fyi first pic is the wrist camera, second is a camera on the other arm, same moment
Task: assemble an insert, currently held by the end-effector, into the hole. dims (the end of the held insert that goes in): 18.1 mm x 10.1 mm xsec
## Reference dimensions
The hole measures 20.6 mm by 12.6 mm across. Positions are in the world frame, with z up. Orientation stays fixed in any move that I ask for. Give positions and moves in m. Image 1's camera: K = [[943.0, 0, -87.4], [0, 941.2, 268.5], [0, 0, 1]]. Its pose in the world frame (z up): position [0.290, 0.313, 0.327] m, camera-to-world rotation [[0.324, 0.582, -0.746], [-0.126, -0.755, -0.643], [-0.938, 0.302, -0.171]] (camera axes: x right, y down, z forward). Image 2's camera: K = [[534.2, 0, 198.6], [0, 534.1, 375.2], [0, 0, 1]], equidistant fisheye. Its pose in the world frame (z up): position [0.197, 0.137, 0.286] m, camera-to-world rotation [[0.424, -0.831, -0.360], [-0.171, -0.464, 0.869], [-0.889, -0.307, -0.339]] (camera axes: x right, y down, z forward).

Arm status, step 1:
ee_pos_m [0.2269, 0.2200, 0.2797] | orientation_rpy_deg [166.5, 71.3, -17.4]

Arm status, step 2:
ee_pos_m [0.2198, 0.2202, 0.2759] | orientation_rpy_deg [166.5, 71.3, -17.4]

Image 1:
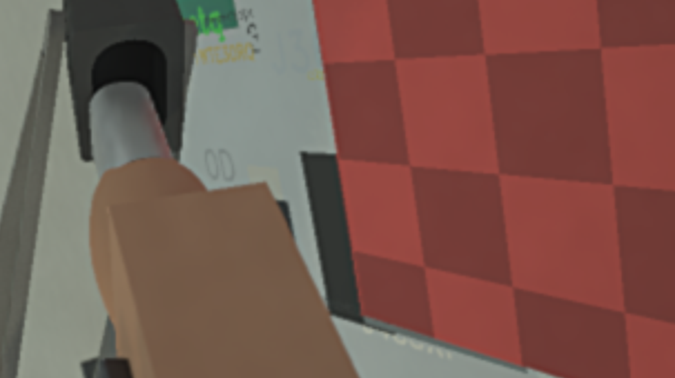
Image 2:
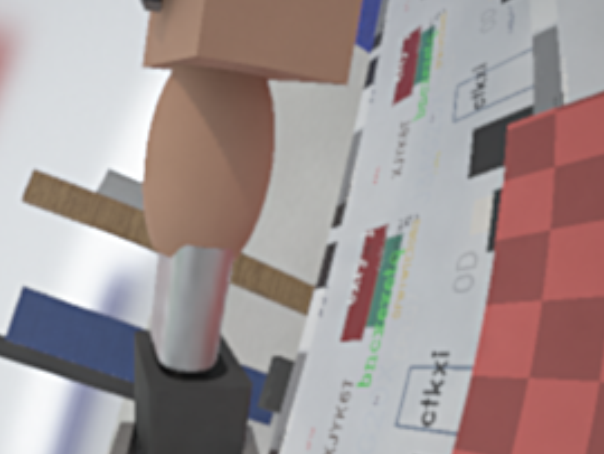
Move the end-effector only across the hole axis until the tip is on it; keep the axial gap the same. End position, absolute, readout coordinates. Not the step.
[0.2206, 0.2239, 0.2740]

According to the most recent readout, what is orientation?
[166.5, 71.3, -17.4]
